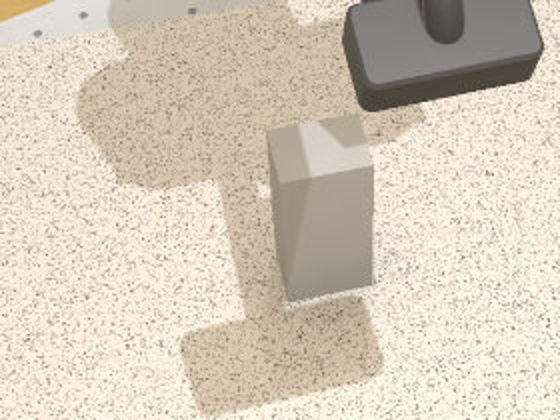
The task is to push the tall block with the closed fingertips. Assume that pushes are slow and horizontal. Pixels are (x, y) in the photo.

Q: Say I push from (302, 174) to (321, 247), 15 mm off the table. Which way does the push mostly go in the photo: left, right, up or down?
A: down

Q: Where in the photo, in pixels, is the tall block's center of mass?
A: (321, 211)

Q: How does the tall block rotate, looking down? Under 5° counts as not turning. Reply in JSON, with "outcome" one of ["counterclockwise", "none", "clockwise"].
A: {"outcome": "none"}
